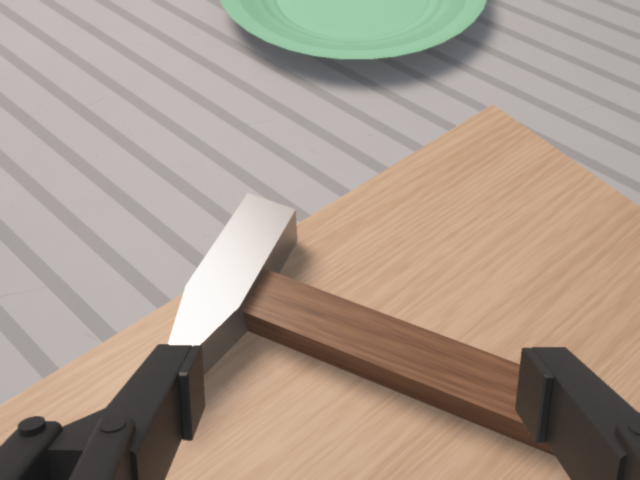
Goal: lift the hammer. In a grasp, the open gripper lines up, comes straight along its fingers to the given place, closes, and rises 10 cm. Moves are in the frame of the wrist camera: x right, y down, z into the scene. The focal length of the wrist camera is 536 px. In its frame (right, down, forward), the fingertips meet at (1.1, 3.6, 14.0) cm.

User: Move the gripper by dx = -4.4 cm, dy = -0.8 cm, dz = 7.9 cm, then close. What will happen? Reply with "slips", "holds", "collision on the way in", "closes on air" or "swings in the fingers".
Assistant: slips
